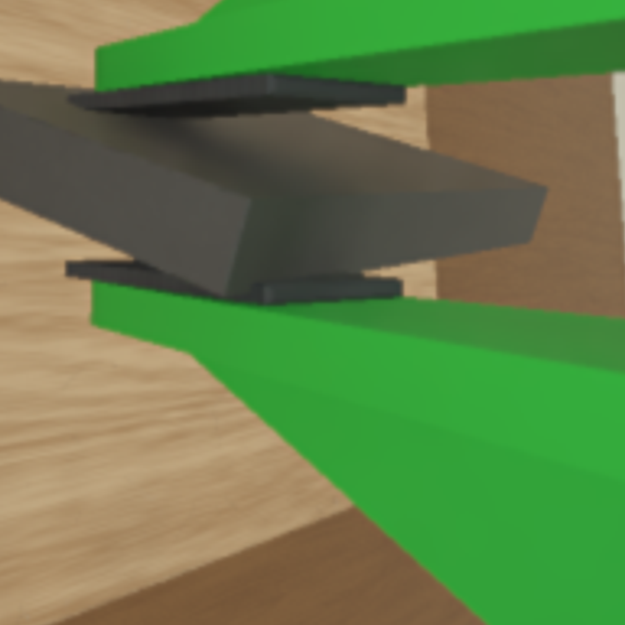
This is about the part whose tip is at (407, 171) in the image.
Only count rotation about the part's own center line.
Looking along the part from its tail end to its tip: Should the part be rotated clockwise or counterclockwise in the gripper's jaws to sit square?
counterclockwise
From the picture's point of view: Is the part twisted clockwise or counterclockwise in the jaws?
clockwise
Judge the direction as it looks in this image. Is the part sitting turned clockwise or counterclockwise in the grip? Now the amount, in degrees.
clockwise, 17 degrees
